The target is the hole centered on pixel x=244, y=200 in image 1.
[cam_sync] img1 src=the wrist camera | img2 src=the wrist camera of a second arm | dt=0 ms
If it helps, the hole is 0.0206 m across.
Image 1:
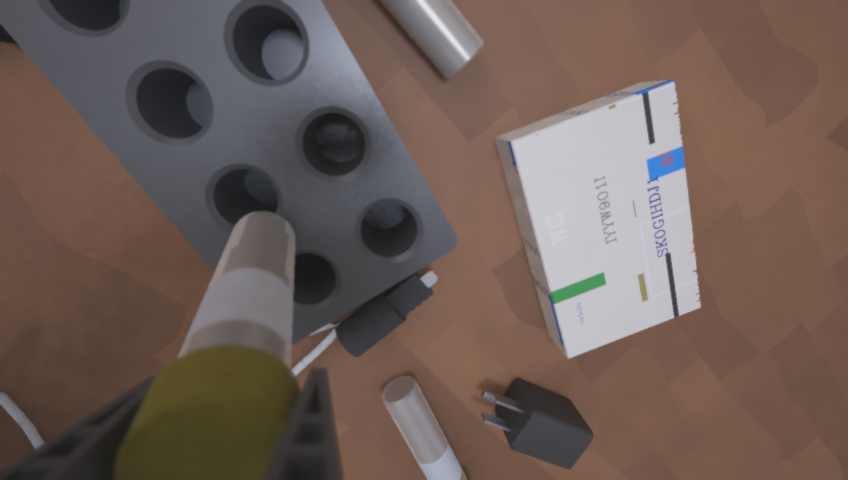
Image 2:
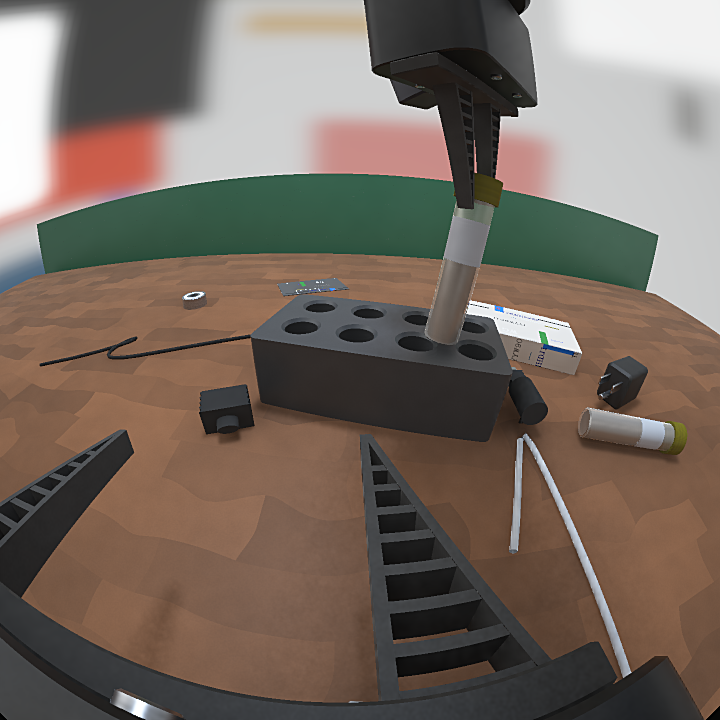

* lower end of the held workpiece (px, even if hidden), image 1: [264, 238]
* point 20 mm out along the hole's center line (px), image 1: [225, 215]
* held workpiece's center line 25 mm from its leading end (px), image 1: [257, 270]
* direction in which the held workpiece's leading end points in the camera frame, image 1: [-0.26, -0.37, 0.89]
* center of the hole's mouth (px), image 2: [416, 340]
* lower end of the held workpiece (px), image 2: [440, 338]
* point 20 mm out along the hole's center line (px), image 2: [420, 308]
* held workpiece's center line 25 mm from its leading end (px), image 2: [452, 296]
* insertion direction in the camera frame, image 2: [-0.03, 0.88, 0.47]
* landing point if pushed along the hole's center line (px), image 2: [439, 345]
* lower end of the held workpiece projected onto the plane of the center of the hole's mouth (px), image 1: [267, 234]
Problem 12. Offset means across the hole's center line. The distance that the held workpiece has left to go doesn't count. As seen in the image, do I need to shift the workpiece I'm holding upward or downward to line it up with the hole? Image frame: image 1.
upward
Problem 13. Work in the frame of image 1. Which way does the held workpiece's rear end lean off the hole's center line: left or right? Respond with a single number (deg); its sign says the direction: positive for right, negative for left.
7.4
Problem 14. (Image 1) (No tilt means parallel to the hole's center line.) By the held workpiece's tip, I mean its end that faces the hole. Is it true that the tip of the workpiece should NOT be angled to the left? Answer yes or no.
yes
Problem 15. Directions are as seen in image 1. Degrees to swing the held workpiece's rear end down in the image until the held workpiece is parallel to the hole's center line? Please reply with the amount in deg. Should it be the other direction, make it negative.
-3.9
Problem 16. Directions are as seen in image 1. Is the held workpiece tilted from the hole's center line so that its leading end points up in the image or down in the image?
up
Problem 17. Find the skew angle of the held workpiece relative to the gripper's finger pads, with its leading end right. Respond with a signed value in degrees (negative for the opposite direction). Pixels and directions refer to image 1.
-13.1
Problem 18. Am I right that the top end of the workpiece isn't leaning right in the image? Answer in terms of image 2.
No
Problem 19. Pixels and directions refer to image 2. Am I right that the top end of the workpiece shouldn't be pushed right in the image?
Yes
